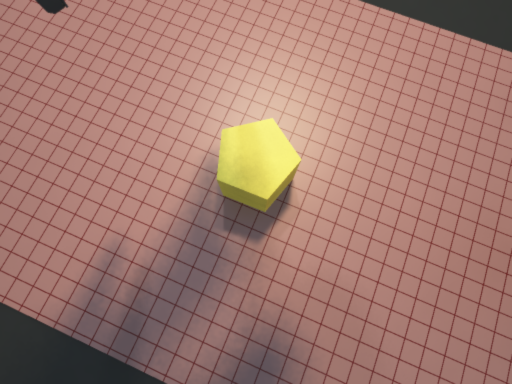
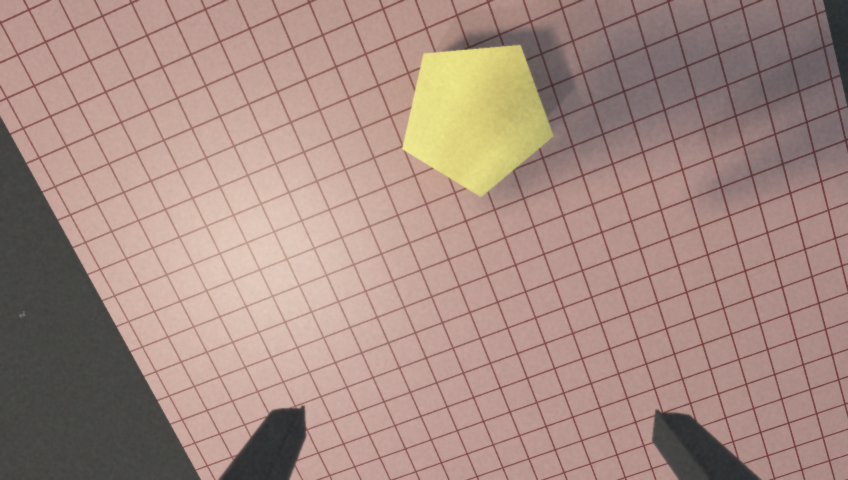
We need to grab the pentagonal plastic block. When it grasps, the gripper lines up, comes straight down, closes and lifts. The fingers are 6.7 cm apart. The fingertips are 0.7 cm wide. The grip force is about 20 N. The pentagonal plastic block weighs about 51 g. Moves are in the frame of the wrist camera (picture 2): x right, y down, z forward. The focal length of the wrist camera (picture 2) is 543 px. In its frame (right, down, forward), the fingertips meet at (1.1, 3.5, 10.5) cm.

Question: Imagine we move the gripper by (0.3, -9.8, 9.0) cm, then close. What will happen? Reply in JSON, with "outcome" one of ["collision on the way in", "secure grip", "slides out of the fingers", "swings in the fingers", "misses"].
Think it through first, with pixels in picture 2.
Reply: Open fingertips: (369, 65) and (555, 66)
Their height above the table: 0.9 cm
Way in: clear.
The fingers overlap it by 2.8 cm from their tips.
Width at the pads: 3.3 cm
Once gripped, the pads press on it about 20° from head-on.
Weight: about 51 g
Center of mass: (471, 117), 1.9 cm horizontally from the middle of where it's gripped
The pads can hold that.
Answer: {"outcome": "secure grip"}

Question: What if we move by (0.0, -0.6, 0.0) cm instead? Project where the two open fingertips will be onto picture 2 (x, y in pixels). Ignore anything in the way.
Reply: (307, 389) and (654, 393)

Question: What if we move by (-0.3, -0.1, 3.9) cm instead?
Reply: (326, 368) and (579, 371)

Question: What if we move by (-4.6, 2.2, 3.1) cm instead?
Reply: (148, 465) and (415, 469)

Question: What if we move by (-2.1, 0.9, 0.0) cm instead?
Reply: (199, 466) and (546, 471)

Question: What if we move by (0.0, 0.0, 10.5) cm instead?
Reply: (364, 330) and (538, 332)

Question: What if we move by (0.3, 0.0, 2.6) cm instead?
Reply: (340, 385) and (618, 388)

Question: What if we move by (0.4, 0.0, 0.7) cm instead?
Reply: (332, 410) and (659, 414)
